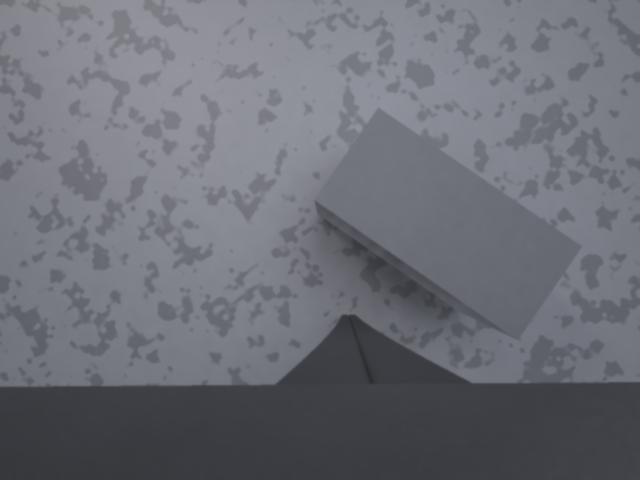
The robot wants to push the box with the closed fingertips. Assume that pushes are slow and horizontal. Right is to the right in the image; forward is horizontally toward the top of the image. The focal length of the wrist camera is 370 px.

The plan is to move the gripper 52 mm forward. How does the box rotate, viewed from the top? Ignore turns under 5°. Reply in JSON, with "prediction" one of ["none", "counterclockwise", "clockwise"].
{"prediction": "clockwise"}
